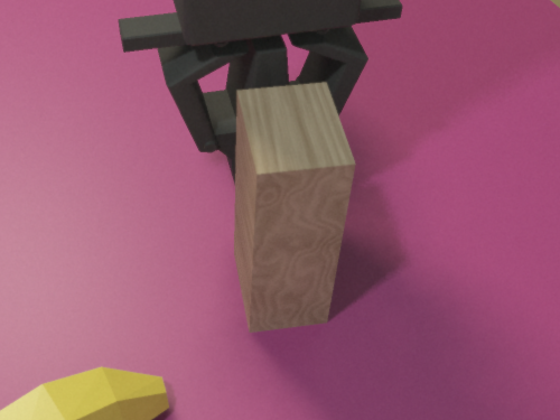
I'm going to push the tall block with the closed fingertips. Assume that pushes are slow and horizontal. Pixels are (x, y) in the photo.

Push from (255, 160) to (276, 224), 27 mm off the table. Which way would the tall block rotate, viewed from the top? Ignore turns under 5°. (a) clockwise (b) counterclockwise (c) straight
c
